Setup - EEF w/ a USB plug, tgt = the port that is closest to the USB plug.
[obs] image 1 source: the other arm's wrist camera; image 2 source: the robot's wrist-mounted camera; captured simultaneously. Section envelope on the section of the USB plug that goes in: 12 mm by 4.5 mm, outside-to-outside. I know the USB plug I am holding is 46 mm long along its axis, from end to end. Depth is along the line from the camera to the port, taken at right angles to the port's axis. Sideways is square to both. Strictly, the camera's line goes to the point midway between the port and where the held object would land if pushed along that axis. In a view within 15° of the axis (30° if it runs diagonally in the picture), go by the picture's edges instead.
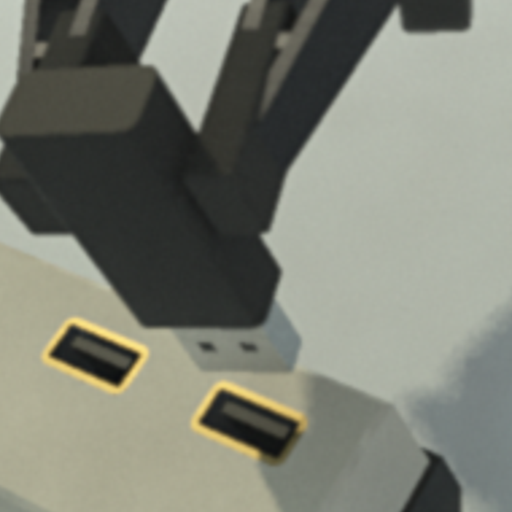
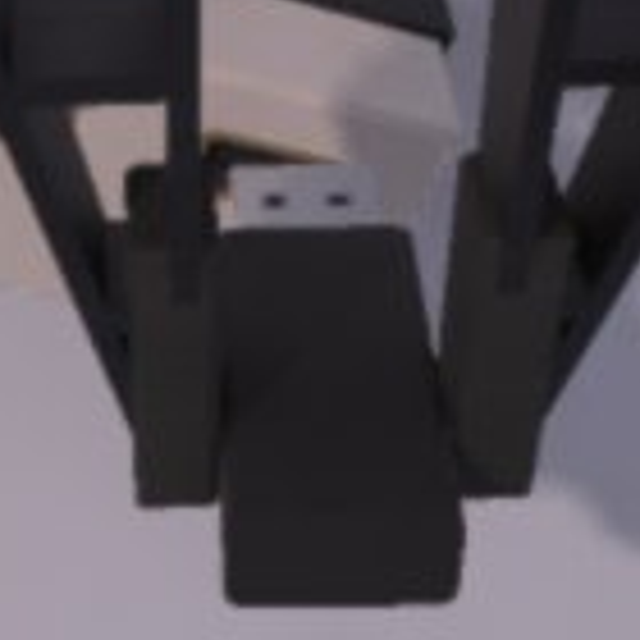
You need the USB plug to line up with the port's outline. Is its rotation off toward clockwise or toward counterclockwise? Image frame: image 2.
It's off toward counterclockwise.

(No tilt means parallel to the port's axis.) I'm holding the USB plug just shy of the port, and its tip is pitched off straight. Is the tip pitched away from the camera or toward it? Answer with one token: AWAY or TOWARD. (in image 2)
AWAY

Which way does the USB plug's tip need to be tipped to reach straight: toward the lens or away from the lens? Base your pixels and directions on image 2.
Toward the lens, by 3.0°.

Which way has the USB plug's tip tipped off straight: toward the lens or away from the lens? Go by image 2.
Away from the lens, by 3.0°.

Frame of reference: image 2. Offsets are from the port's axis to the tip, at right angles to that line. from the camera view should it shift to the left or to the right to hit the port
to the left

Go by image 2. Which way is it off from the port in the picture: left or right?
Right

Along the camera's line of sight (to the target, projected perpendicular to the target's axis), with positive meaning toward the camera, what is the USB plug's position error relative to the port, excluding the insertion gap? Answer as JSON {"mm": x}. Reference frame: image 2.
{"mm": 4.1}

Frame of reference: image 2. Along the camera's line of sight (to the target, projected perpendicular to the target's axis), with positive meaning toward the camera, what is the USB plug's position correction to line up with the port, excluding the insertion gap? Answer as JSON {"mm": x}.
{"mm": -4.1}

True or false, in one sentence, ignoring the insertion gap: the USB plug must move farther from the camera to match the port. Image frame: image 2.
True, it must move farther from the camera.
